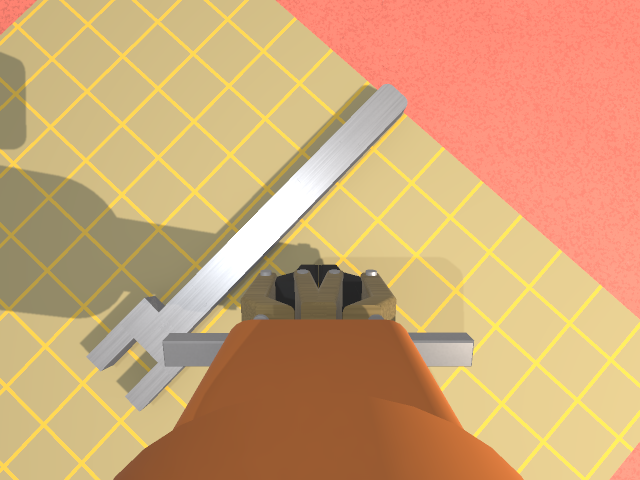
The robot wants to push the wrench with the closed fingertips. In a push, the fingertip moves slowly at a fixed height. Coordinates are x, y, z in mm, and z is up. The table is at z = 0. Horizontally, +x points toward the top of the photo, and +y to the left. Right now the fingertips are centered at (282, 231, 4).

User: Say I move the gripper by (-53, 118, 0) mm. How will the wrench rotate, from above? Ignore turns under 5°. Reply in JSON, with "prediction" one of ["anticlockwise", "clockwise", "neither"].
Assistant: {"prediction": "clockwise"}
